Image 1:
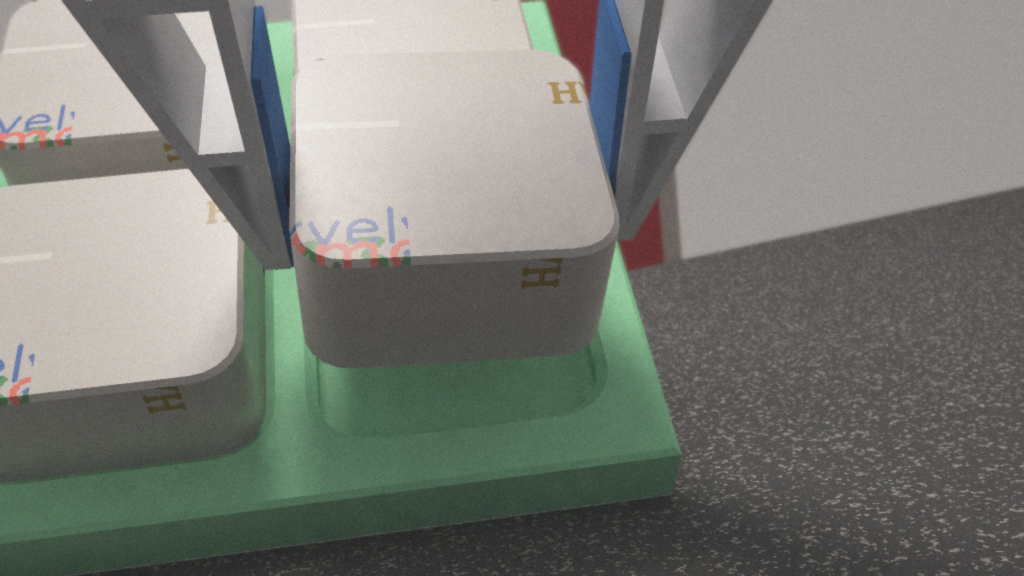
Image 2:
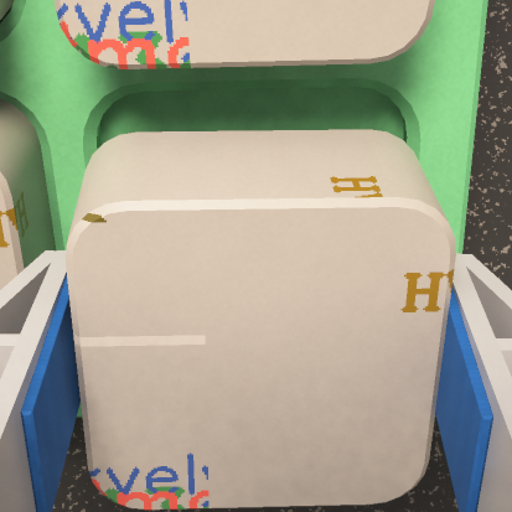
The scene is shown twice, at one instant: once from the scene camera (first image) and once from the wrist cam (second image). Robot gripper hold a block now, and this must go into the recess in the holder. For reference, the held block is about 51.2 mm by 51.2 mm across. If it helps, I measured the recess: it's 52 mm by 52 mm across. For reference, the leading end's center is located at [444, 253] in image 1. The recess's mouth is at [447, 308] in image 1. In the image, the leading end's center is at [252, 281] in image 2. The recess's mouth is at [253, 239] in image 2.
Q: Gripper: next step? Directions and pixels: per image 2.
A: Tilt the block's back end 3.0 degrees left, pivoting on its leading end. Then push it straight in.

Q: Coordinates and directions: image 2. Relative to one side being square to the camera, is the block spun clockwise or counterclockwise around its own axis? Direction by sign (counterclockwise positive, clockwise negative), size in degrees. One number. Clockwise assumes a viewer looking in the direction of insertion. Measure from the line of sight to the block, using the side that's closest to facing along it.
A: -5.0

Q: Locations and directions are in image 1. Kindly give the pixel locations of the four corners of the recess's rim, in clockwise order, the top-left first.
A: [308, 226], [554, 201], [606, 401], [318, 437]

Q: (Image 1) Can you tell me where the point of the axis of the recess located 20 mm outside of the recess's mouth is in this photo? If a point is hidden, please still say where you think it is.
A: [444, 237]

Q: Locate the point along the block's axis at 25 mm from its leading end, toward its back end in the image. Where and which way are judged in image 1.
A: [447, 151]

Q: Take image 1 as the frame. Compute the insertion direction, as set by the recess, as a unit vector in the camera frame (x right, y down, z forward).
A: [-0.01, 0.65, 0.76]

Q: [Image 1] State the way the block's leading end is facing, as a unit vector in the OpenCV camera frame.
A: [-0.06, 0.65, 0.76]

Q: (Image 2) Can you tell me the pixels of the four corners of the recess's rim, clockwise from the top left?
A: [88, 96], [411, 89], [394, 362], [120, 366]

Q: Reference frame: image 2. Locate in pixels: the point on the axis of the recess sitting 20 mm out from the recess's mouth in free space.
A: [252, 294]

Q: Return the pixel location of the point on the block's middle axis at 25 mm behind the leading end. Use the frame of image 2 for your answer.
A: [260, 365]

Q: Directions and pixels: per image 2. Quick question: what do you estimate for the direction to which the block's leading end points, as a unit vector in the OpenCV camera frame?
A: [-0.04, -0.55, 0.83]

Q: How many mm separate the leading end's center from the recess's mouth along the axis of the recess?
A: 15.7 mm

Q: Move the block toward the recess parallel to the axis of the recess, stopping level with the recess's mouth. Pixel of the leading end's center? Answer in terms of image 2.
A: [253, 239]

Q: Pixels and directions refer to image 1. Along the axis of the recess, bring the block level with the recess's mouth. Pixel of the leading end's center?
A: [447, 308]
